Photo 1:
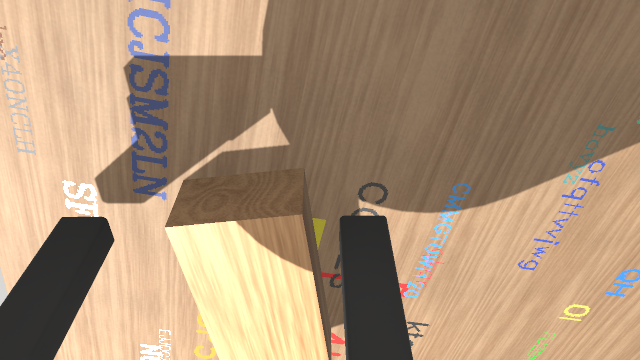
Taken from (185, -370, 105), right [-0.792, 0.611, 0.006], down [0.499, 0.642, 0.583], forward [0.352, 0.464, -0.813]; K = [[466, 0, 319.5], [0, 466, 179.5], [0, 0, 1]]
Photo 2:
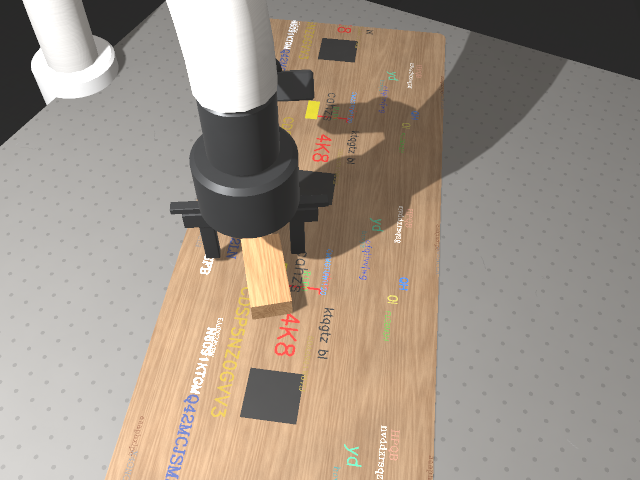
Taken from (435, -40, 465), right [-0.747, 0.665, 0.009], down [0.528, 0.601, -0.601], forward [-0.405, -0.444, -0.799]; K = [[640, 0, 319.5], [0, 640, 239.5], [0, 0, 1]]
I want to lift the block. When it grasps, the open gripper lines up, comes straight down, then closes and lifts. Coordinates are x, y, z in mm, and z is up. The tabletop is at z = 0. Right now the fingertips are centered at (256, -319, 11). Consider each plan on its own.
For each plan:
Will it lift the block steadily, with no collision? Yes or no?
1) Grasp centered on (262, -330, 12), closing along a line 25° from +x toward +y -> No
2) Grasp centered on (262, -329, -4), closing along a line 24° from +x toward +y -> No
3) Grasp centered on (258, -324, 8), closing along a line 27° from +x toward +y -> No
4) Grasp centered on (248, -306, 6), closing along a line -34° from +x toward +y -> Yes
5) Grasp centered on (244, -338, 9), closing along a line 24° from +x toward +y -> No
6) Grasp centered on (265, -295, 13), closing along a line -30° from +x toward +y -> Yes
